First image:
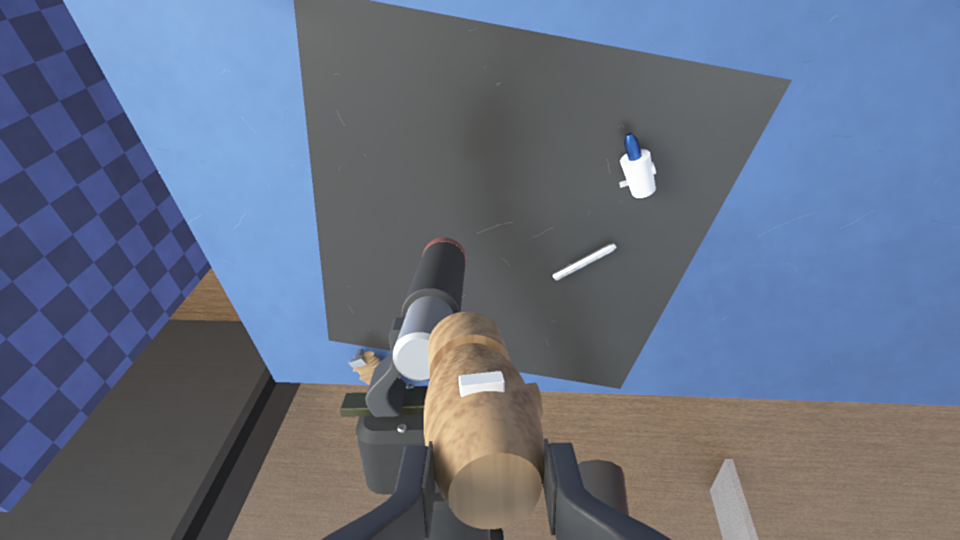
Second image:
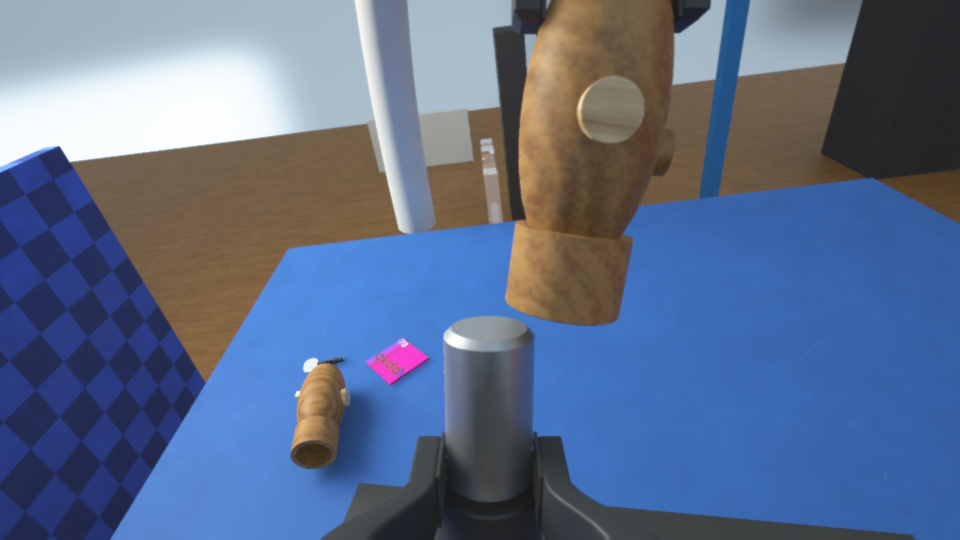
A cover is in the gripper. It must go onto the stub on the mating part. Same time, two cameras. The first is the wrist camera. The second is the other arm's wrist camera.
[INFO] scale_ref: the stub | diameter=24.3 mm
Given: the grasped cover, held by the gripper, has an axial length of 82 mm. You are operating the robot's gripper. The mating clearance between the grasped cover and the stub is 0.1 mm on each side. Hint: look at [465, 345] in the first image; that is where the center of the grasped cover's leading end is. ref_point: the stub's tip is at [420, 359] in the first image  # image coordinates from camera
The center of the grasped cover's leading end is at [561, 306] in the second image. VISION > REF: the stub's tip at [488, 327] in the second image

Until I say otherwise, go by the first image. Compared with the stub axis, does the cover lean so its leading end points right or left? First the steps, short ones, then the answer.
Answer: Leading end at [465, 345]
50 mm back along its center line: [480, 417]
If it were straight, that would be at [460, 418]
The difference has a component of 19.0 px right
At about 3.08 px/mm, that's 19.0 / 3.08 = 6.2 mm
Its tail end leans asin(6.2 / 50) = 7° that way, so its leading end points left
Answer: Left
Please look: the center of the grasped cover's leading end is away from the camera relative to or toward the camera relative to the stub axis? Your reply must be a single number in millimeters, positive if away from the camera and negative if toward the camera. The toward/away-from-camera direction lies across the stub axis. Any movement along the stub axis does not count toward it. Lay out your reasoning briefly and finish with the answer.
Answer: The first image: leading end at [465, 345], stub at [420, 359]
The second image: leading end at [561, 306], stub at [488, 327]
Let g be the gap along the axis, d the offset away from the first image's camera, and s the offset to the right in the first image
s ≈ 18.3 mm
In the first image it looks -9.6 mm out along the axis: 0.5 g + 0.86 d - 0.07 s = -9.6
In the second image it looks 5.6 mm out along the axis: 0.95 g - 0.32 d - 0.06 s = 5.6
Solving: g = 3.2 mm, d = -11.5 mm
Answer: -11.5
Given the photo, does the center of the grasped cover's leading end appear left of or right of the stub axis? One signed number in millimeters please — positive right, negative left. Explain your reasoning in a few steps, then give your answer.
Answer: Leading end at [465, 345], stub at [420, 359]
Gap along the axis ≈ 3.3 mm
Pushed straight on, it lands at [465, 342]
Its miss has a component of 42.4 px right
Scale that way ≈ 2.32 px/mm
Offset = 42.4 / 2.32 = 18.3 mm
Answer: 18.3
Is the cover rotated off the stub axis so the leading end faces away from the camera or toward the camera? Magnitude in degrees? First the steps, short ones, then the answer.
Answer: Leading end at [465, 345]
50 mm back along its center line: [480, 417]
If it were straight, that would be at [460, 418]
The difference has a component of 3.1 px toward the camera
At about 2.62 px/mm, that's 3.1 / 2.62 = 1.2 mm
Its tail end leans asin(1.2 / 50) = 1° that way, so its leading end points away from the camera
Answer: 1° away
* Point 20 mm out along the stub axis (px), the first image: [414, 384]
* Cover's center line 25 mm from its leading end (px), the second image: [575, 217]
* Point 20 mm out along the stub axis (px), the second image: [488, 252]
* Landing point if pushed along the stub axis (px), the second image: [560, 318]
